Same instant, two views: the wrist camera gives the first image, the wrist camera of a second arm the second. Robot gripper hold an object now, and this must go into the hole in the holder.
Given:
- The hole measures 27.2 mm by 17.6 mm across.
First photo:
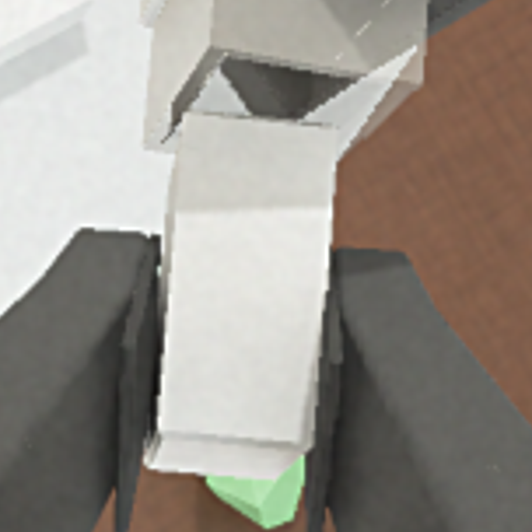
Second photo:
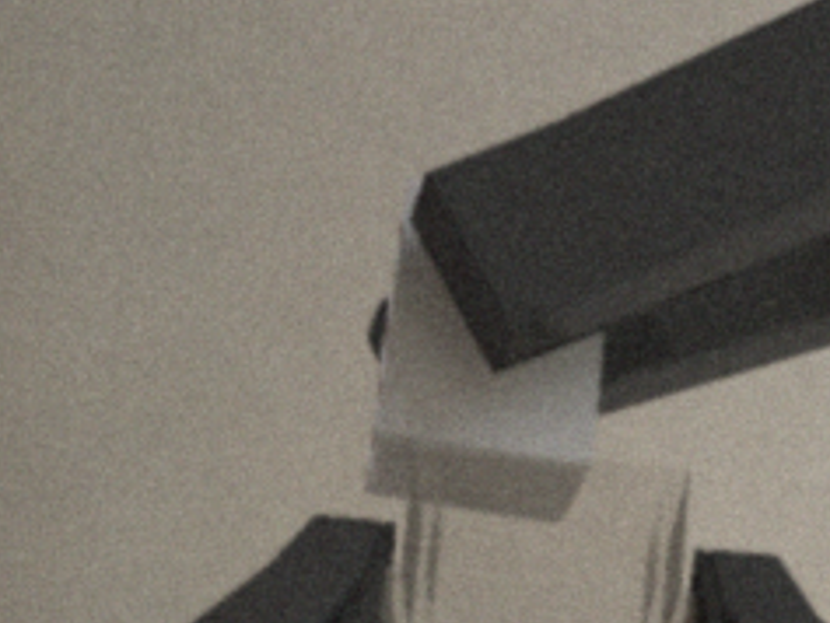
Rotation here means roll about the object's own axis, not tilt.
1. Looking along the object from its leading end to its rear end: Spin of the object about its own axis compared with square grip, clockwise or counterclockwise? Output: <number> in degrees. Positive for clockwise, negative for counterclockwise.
-5
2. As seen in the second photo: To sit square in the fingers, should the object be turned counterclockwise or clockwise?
Clockwise
